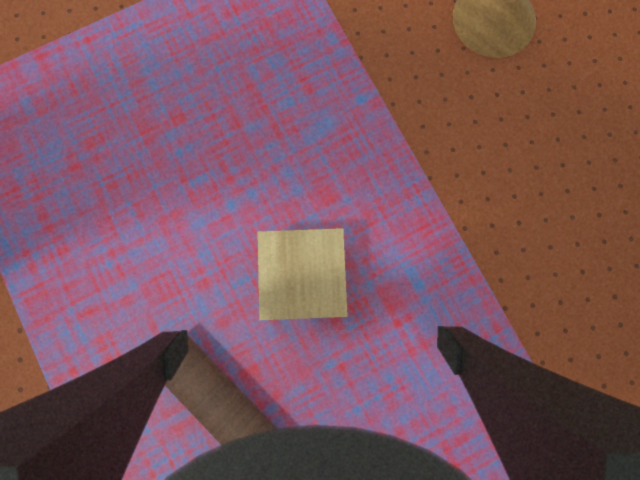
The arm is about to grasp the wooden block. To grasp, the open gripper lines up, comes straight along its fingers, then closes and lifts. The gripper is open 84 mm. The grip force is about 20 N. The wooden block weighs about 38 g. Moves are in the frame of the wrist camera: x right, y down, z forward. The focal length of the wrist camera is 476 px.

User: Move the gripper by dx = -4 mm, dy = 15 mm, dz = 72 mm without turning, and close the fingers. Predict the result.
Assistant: The fingers miss it, and close on air.

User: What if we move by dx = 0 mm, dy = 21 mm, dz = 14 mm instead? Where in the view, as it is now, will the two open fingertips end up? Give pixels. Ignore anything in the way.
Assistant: (199, 389) and (427, 385)

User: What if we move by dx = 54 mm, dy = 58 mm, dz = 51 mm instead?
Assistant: (342, 446) and (529, 442)
